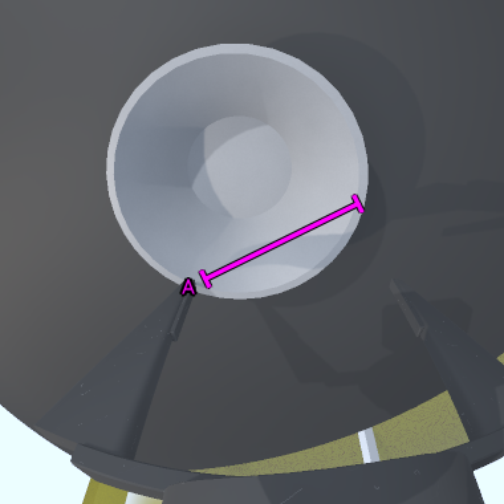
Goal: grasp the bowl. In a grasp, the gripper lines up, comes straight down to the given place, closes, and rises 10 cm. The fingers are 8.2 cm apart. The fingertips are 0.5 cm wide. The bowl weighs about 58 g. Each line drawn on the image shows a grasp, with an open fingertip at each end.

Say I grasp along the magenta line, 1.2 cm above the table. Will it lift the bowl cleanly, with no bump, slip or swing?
No
